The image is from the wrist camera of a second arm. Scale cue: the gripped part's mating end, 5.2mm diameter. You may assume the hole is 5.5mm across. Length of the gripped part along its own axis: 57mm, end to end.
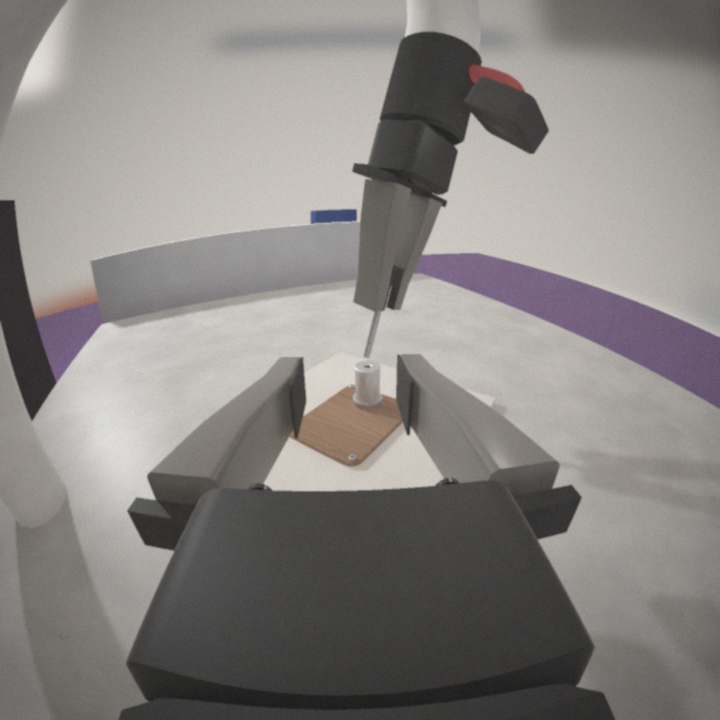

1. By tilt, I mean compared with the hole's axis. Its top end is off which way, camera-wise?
Away from the camera.
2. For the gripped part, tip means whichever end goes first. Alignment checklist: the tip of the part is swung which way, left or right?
left
